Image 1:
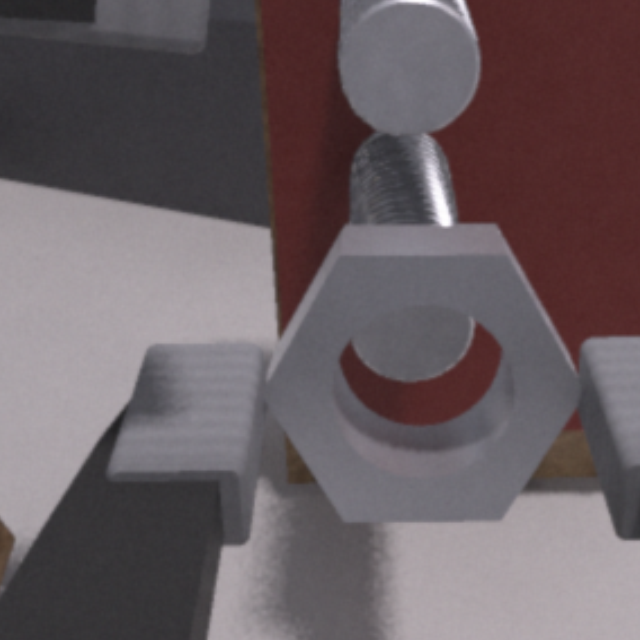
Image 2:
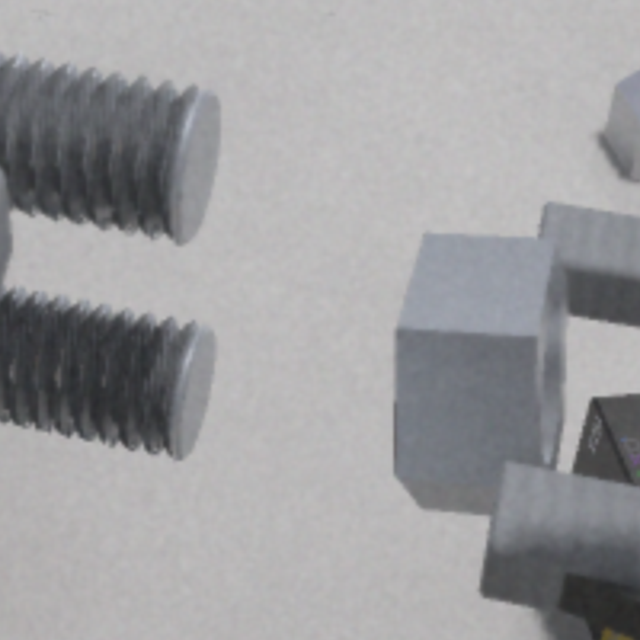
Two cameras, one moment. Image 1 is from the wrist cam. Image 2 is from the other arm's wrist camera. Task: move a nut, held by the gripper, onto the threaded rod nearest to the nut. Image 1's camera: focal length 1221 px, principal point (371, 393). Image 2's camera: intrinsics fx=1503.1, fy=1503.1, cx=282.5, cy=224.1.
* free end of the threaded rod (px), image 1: (411, 328)
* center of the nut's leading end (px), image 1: (419, 349)
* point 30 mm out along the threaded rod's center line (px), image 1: (422, 466)
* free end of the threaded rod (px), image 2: (198, 393)
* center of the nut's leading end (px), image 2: (420, 372)
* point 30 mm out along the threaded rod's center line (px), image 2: (465, 449)
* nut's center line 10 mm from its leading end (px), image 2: (516, 379)
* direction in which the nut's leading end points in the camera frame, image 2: [-0.96, -0.04, 0.29]
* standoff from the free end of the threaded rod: 24.0 mm
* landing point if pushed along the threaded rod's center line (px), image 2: (199, 327)
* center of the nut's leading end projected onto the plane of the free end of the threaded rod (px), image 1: (411, 251)
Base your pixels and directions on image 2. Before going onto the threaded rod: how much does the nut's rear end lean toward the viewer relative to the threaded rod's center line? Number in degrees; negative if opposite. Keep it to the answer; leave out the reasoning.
9
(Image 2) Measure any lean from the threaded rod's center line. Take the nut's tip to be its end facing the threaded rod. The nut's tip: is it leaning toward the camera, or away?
away
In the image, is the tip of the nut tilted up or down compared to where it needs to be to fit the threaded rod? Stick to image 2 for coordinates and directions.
down
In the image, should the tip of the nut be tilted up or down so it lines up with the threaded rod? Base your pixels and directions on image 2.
up
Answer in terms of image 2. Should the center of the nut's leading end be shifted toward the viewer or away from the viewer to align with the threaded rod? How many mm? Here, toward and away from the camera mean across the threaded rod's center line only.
7.4 mm away
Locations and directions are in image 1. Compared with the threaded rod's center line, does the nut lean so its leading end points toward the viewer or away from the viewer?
away
